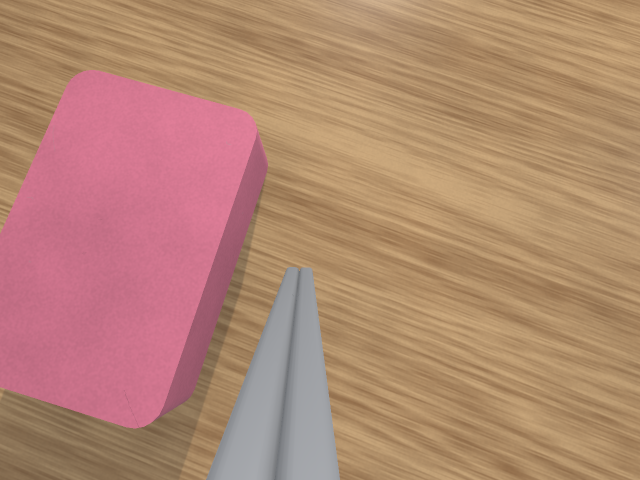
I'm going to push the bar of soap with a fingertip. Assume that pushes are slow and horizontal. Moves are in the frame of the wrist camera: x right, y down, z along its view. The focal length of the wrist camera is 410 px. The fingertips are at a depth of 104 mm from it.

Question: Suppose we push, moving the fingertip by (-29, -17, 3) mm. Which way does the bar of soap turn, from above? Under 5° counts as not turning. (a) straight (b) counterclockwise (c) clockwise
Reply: b

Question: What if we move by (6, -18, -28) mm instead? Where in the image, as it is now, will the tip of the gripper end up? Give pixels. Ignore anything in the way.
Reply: (326, 205)
